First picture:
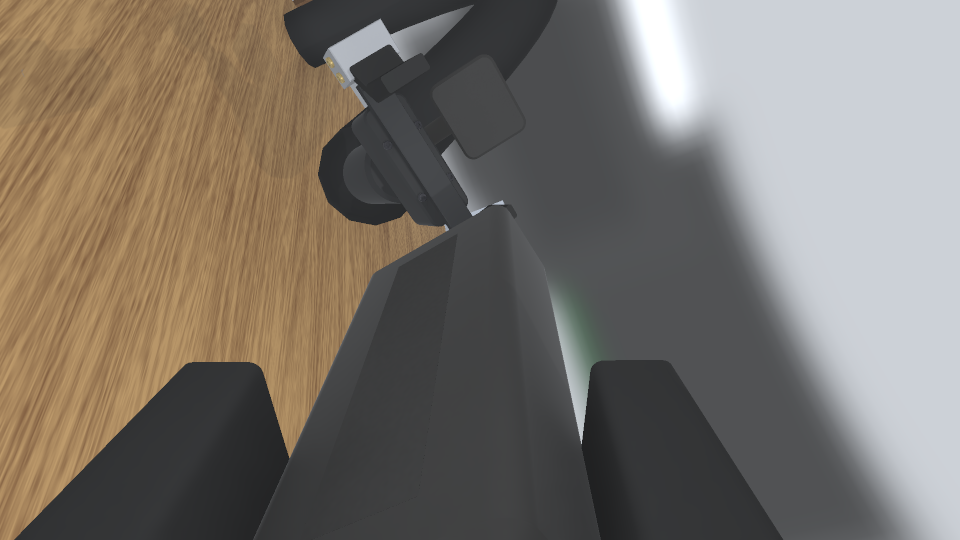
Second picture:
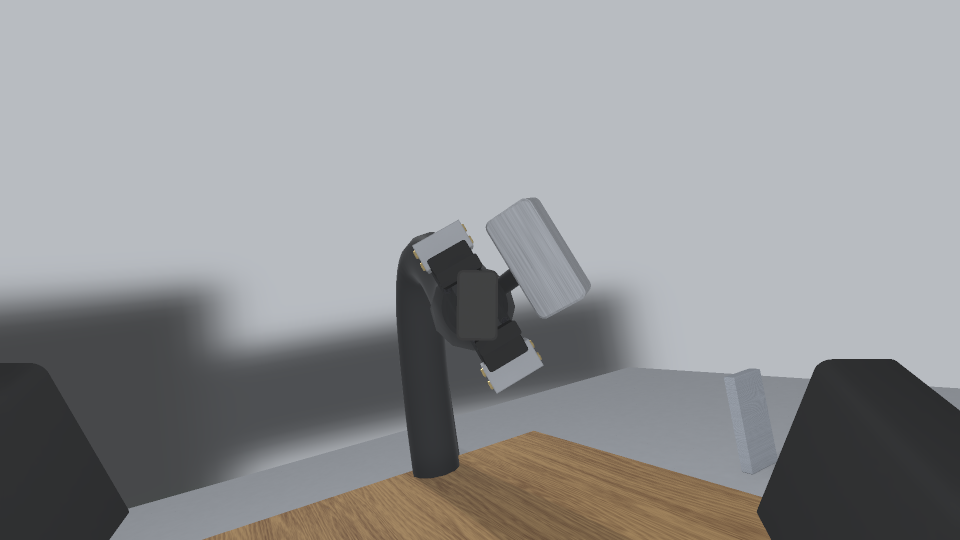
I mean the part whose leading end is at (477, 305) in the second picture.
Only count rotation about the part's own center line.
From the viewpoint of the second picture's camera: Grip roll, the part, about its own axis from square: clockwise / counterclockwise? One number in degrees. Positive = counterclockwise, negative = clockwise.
-31
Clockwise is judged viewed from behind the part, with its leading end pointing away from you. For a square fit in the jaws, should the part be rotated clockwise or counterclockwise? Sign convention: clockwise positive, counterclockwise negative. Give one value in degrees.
31
